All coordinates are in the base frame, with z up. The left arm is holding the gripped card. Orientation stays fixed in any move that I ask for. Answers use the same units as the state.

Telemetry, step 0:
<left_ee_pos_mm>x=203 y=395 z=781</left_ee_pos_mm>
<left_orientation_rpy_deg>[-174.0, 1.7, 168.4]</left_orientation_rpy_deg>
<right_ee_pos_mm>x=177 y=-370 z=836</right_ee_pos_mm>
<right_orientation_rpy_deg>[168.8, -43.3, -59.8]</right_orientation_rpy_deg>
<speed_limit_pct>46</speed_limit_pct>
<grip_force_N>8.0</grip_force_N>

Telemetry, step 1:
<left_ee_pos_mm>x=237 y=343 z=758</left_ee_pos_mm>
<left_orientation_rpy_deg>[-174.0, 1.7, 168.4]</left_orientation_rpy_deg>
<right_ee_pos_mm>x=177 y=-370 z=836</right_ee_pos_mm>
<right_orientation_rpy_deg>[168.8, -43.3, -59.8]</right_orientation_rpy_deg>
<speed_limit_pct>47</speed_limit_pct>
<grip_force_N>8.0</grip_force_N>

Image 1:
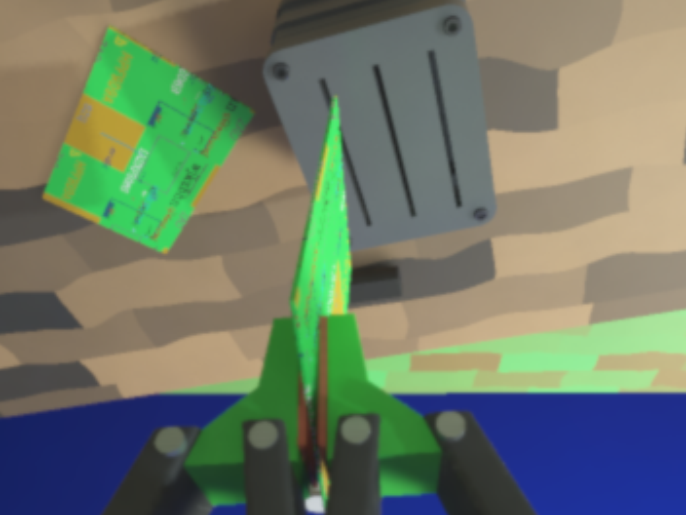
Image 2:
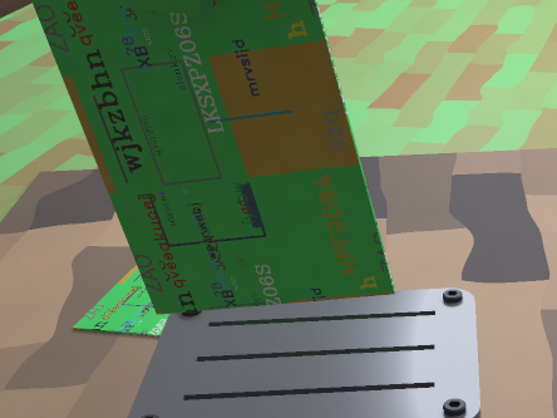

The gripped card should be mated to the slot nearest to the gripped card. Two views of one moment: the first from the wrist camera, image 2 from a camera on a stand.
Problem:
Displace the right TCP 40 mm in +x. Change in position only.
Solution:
x=40 y=0 z=0
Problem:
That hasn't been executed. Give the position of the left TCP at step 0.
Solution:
x=203 y=395 z=781
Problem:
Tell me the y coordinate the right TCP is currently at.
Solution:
-370 mm
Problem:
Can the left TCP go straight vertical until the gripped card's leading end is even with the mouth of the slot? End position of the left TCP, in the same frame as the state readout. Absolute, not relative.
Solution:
x=237 y=343 z=736
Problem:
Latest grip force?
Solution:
8.0 N
